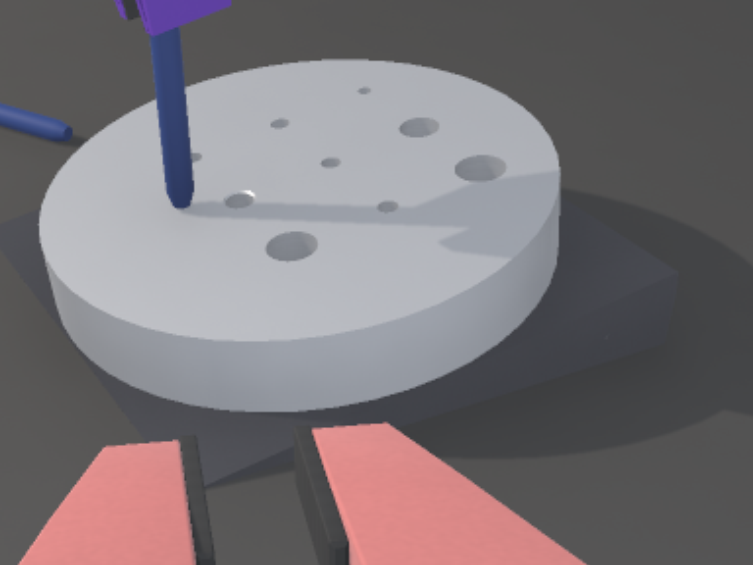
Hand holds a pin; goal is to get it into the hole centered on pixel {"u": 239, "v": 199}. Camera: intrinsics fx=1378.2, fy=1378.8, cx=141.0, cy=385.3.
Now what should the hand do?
Tilt the pin's back end 4° to the left and 4° further from the camera, pivoting on its tip. Shift the pin 11.8 mm to the right. Then push it straight in.
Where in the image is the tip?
(181, 203)
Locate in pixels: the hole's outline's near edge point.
(240, 207)
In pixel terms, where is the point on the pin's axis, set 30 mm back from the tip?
(168, 74)
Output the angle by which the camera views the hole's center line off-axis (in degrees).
58°
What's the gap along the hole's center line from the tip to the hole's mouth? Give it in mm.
1.2 mm
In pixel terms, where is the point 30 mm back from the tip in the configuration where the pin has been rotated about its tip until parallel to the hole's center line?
(158, 70)
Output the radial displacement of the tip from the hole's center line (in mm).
11.8 mm
